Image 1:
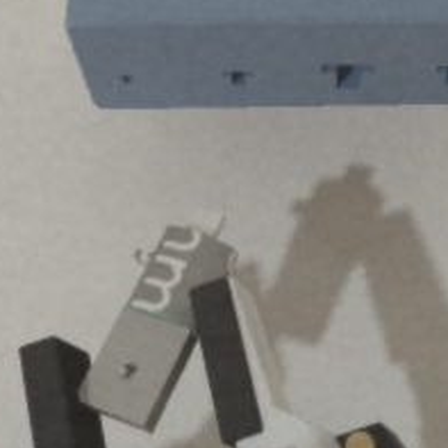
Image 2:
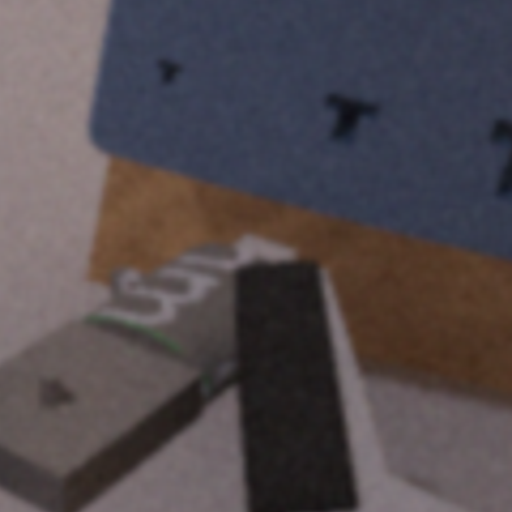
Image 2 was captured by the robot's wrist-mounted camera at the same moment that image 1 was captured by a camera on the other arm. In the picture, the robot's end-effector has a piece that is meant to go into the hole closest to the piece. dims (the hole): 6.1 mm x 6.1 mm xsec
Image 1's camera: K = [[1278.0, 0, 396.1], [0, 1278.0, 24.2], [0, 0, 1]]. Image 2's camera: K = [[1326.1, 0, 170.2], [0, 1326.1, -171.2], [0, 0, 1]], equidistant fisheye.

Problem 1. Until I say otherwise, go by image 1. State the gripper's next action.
Tilt the piece's tail end 24° to the right, pivoting on its tip. Turn it 13° clockwise, as seen from its tail end. Move the piece 4 mm to the right and 3 mm toward the viewer. Then slide it straight in.
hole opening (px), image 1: (238, 78)
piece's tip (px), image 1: (214, 217)
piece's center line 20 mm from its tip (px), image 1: (165, 313)
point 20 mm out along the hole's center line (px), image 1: (235, 173)
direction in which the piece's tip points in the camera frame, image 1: [0.37, -0.79, 0.48]
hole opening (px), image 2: (347, 121)
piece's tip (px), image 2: (272, 266)
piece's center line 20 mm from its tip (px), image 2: (148, 357)
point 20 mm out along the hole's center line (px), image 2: (326, 216)
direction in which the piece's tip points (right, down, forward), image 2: [0.60, -0.16, 0.79]
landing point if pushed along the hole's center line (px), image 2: (310, 129)
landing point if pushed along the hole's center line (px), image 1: (218, 84)
